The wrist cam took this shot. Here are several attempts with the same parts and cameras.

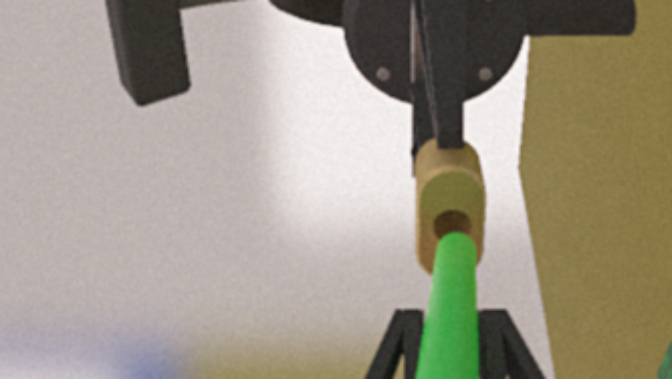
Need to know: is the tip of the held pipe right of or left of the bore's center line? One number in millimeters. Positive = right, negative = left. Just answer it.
0.4
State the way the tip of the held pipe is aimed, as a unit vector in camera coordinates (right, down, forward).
[0.09, -0.14, 0.99]

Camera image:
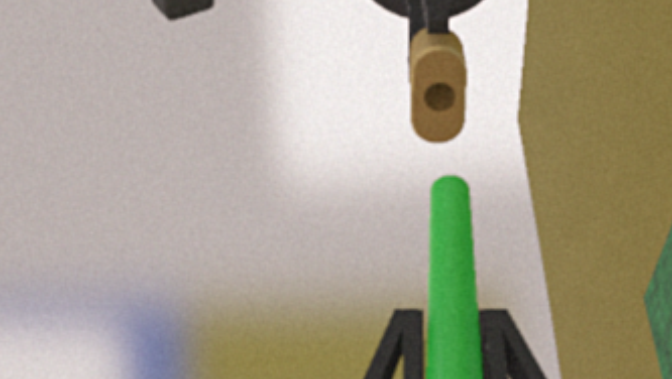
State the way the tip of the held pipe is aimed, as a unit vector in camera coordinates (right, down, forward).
[0.04, -0.48, 0.88]

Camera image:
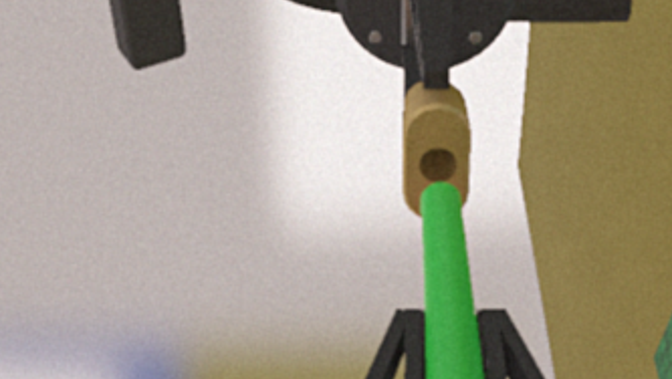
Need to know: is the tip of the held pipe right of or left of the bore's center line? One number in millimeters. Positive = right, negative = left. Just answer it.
0.0
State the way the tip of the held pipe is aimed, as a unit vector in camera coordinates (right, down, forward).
[0.01, -0.43, 0.90]

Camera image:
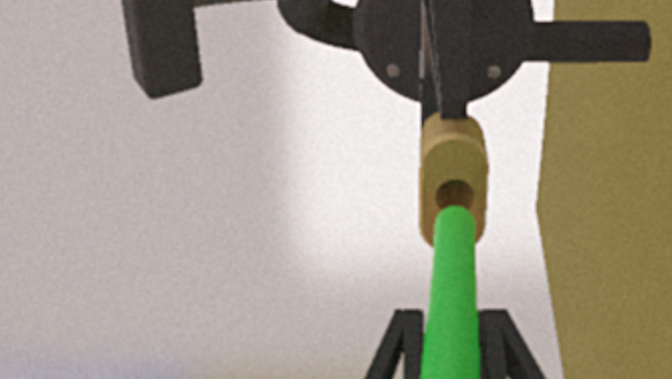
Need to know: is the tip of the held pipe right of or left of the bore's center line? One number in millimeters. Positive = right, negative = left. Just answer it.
-0.4
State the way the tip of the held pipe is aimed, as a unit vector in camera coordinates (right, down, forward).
[0.08, -0.29, 0.95]

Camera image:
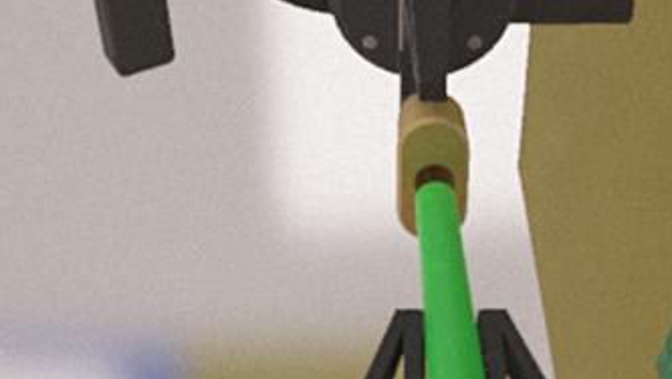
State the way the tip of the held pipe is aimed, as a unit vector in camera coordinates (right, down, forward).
[-0.02, -0.43, 0.90]

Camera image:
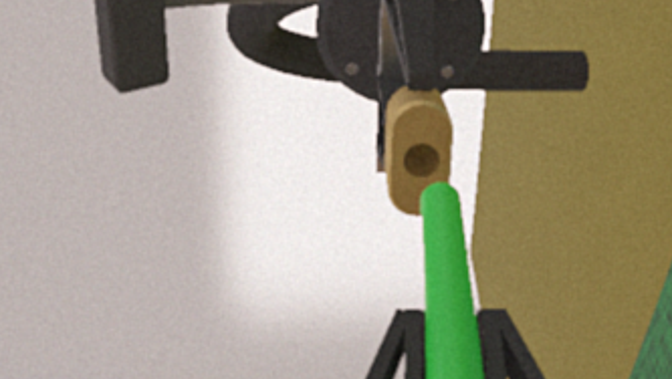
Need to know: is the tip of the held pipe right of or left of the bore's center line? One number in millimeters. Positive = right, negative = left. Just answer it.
2.5
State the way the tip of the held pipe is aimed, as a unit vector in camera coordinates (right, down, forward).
[0.01, -0.43, 0.90]

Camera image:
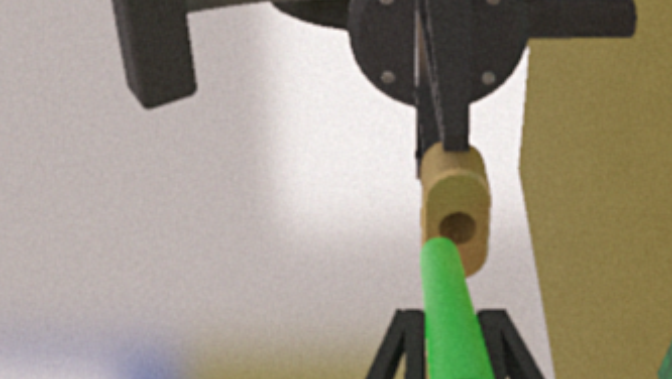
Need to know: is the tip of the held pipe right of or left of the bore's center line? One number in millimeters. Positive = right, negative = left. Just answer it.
-5.2
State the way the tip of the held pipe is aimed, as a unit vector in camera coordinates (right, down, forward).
[0.00, -0.11, 0.99]

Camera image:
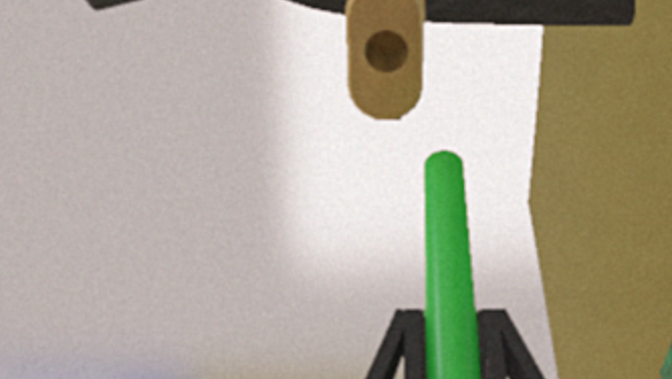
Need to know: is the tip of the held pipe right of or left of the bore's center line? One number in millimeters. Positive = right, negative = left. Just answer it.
13.2
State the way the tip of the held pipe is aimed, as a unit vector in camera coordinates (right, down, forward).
[0.01, -0.62, 0.79]
